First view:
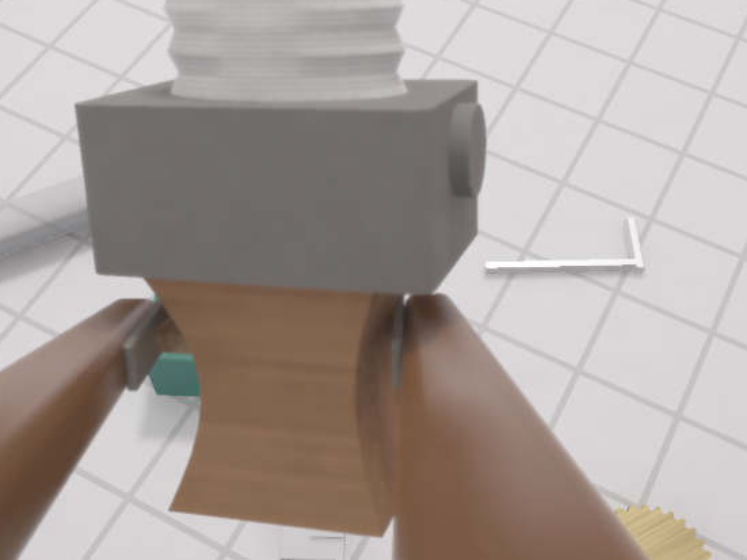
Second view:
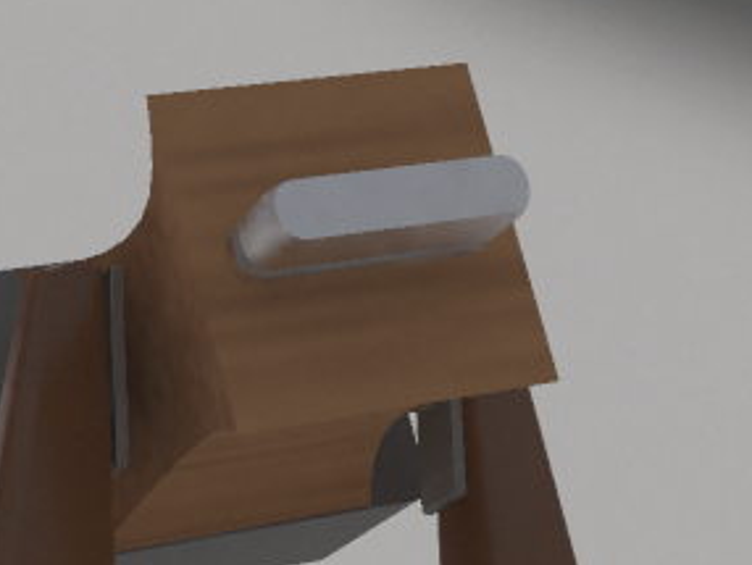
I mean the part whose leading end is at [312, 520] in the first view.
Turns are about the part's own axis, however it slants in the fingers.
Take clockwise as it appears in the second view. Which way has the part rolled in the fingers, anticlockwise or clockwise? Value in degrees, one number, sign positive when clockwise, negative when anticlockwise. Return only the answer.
-14
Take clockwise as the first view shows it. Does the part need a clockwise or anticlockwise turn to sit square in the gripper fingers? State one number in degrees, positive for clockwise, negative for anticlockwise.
-14
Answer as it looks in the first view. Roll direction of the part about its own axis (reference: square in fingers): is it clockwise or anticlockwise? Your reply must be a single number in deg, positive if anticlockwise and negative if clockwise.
-14
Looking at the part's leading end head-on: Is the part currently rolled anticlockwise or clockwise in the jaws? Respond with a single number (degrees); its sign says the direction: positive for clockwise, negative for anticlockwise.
-14
